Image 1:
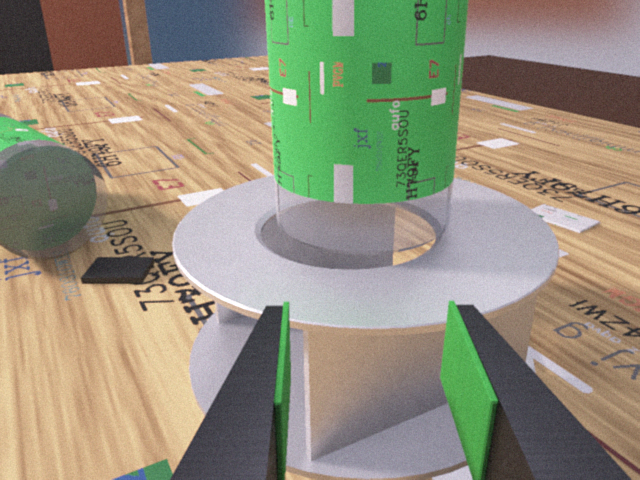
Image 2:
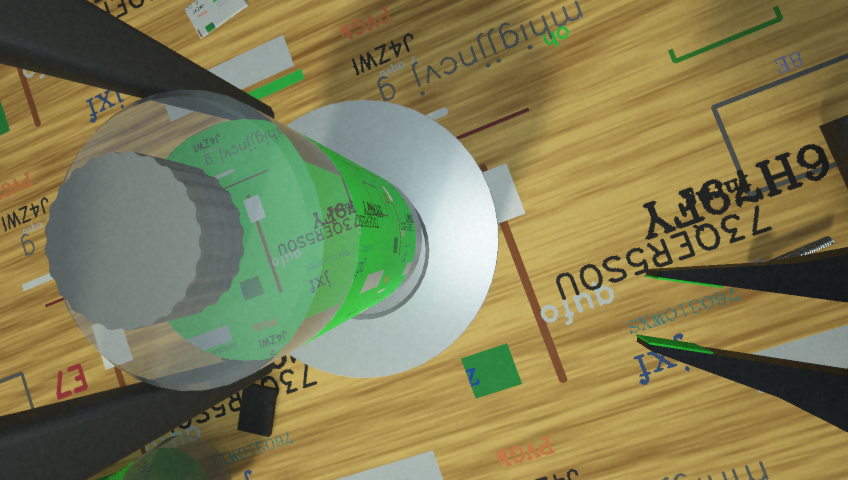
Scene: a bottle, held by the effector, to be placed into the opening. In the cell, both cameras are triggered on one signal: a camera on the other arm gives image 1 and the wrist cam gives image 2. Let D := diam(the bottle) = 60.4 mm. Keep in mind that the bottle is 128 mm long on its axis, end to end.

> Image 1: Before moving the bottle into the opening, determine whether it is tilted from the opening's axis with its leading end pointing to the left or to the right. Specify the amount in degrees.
0°
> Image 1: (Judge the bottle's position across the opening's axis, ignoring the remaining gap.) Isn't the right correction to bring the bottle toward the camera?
Yes
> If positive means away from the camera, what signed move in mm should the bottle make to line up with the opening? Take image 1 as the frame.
-1.2 mm
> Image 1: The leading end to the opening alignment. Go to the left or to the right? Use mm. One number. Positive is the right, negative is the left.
-5.1
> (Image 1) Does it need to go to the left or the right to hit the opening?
left
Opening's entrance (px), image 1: [347, 225]
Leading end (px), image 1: [362, 220]
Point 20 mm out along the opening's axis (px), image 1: [348, 171]
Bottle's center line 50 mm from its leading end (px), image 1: [364, 74]
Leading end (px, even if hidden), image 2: [359, 239]
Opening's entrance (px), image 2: [360, 250]
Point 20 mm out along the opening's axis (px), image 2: [346, 251]
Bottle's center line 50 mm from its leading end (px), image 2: [314, 239]
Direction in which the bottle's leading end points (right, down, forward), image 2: [0.16, 0.00, 0.99]
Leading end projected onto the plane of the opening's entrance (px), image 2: [360, 239]
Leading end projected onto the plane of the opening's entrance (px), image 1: [362, 224]
